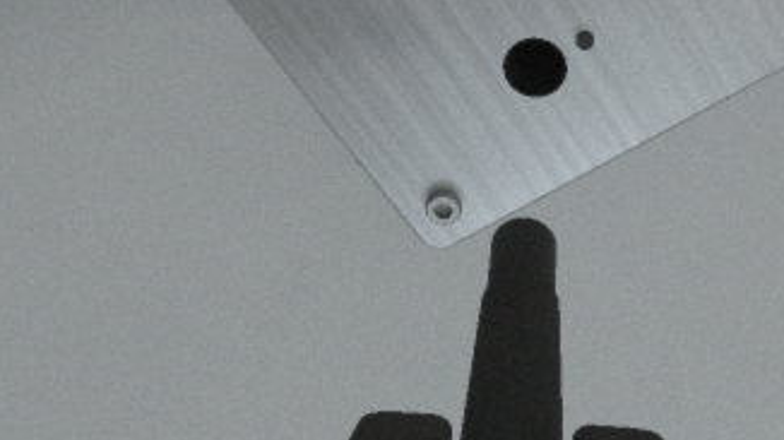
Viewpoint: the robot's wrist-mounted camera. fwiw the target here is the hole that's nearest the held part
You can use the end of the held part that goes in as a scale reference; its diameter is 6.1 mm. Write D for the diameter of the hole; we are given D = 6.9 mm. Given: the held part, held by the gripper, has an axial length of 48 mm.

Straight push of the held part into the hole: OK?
Yes. It's lined up and straight, so guide it straight in.

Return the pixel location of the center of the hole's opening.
x=535, y=68

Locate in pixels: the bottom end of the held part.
x=524, y=244

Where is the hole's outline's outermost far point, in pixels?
x=533, y=97

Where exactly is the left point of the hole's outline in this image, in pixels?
x=503, y=65

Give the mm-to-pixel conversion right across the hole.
9.3

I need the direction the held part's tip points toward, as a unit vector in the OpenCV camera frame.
[0.00, -0.71, 0.70]

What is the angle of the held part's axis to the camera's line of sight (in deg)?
34

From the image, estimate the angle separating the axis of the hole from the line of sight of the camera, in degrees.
28

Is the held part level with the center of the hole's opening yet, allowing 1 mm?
No

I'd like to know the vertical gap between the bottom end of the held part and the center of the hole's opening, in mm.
33.5

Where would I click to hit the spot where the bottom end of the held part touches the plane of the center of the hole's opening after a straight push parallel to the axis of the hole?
x=535, y=68

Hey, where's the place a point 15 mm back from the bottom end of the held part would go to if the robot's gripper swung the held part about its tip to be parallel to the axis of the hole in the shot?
x=517, y=343
